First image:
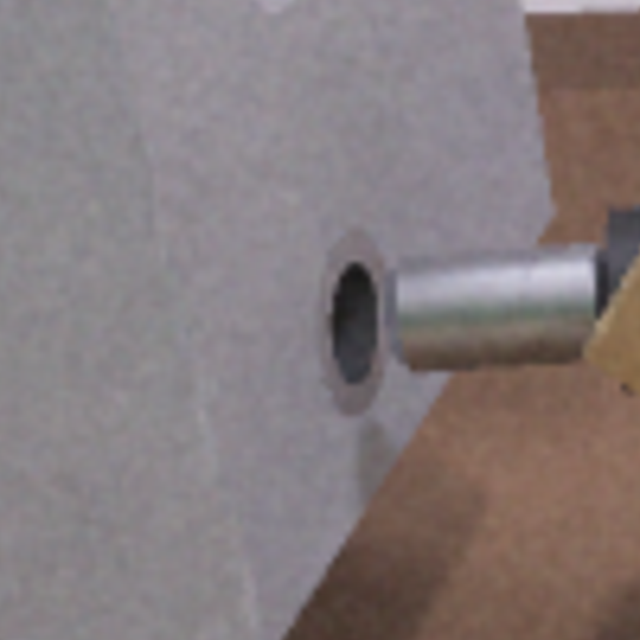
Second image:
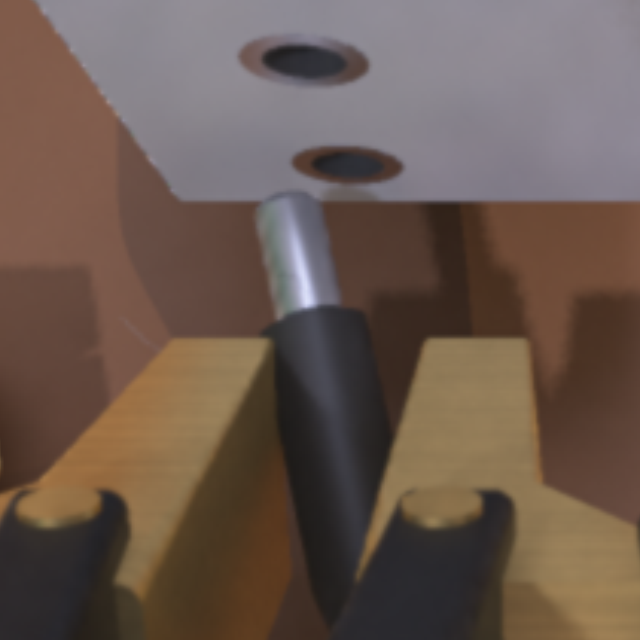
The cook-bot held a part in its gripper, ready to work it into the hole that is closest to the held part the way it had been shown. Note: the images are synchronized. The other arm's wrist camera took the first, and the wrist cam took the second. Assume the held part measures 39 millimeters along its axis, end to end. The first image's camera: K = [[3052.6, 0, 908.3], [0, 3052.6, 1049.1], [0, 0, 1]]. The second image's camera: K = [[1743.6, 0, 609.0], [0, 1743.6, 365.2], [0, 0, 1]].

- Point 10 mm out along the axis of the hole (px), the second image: x=343, y=280
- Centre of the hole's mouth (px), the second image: x=347, y=165
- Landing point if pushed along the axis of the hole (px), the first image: x=310, y=311

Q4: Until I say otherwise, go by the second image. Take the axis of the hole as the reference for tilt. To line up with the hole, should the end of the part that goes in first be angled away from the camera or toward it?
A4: toward
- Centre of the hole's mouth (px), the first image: x=354, y=323

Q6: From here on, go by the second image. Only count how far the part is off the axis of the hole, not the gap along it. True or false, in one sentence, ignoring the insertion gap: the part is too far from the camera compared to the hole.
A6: False, it is not too far from the camera.
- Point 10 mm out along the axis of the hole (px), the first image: x=543, y=336
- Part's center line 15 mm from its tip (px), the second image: x=323, y=374
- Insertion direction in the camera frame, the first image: [-0.97, -0.11, 0.20]
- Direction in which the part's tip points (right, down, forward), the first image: [-1.00, 0.06, 0.03]
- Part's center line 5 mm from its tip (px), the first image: x=494, y=309
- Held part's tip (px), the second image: x=285, y=200
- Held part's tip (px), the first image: x=391, y=316

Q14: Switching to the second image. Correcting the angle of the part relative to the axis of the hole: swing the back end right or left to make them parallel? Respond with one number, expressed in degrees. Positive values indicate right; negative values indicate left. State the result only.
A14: -14

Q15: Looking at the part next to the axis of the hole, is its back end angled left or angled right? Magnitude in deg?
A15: 14° right
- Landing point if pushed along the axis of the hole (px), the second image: x=288, y=151

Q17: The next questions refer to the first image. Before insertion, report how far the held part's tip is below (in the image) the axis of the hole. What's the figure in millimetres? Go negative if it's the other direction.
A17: -0.4

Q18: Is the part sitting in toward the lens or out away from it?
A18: in
